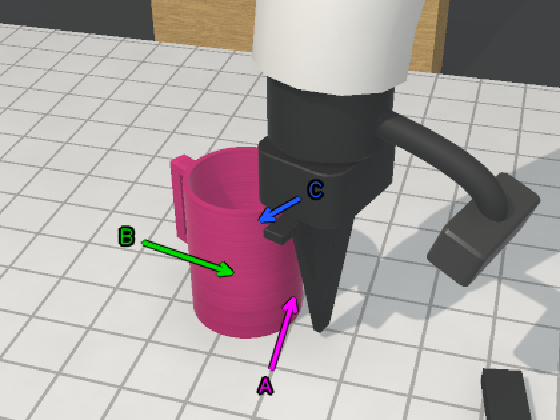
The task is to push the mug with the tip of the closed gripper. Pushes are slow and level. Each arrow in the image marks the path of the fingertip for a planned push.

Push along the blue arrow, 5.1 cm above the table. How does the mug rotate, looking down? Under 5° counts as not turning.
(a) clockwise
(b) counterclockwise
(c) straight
c

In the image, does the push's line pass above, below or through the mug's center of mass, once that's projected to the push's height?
Through it

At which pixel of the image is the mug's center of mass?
(238, 245)

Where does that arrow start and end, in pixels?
From (298, 198) to (261, 219)
